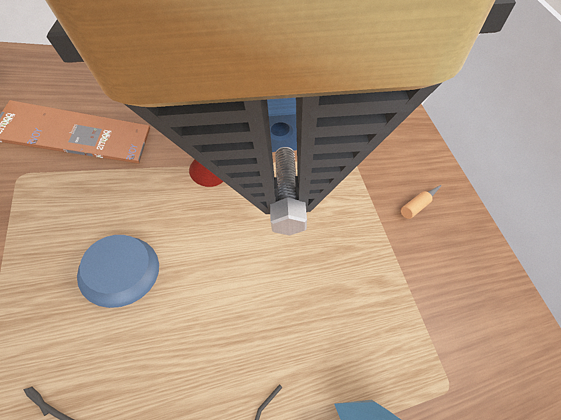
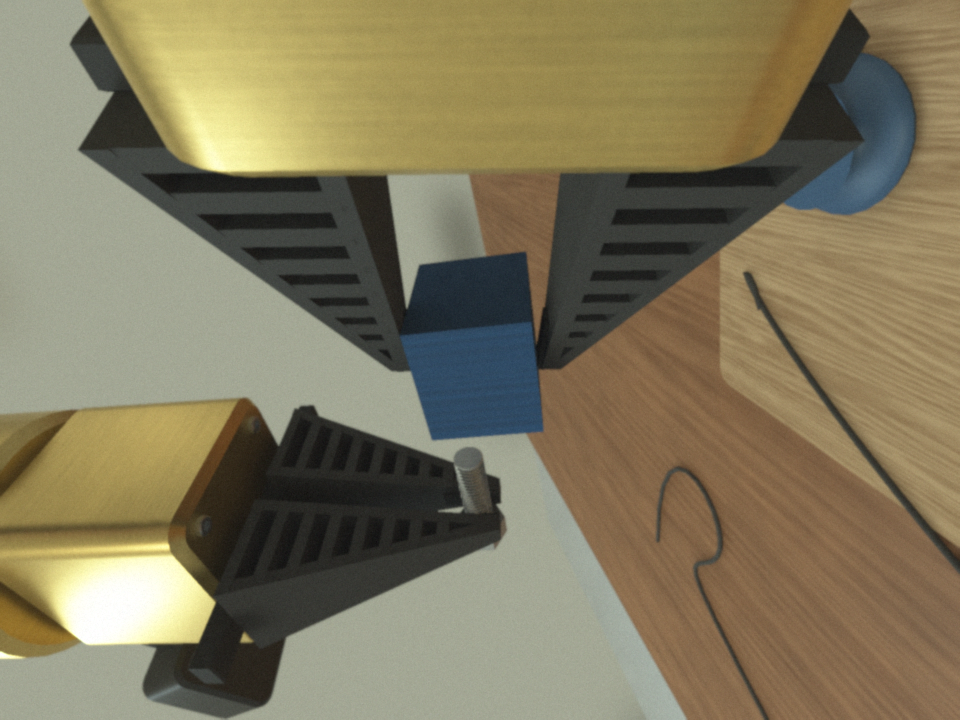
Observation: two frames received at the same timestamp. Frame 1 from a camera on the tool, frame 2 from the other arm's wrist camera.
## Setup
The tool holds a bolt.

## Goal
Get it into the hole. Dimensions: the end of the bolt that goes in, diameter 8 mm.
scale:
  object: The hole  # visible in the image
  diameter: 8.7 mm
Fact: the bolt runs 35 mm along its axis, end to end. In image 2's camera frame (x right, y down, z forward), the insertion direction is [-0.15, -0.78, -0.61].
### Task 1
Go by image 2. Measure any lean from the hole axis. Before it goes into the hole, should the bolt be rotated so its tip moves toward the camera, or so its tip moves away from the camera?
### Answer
It should be rotated so its tip moves away from the camera.
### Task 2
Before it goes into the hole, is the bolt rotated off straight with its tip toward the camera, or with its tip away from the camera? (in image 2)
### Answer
It's rotated with its tip toward the camera.
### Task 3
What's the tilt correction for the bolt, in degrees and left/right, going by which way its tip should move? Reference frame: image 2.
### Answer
2° left
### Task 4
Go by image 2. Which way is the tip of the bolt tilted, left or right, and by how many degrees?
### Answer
Right, 2 degrees
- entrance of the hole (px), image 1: (280, 131)
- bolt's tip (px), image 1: (284, 153)
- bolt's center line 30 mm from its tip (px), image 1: (288, 216)
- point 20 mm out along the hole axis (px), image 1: (283, 166)
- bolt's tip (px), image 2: (467, 457)
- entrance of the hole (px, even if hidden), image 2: (480, 402)
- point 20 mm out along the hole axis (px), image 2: (492, 458)
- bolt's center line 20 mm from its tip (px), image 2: (477, 503)
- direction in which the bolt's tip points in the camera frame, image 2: [-0.12, -0.77, -0.63]
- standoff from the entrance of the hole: 17.8 mm
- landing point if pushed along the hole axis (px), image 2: (455, 407)
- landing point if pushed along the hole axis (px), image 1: (282, 121)
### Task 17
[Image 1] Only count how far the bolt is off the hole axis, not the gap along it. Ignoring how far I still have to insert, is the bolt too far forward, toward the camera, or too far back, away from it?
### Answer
It's too far forward.
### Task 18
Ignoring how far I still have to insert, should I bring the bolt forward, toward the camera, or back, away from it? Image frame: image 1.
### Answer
I should bring it back.
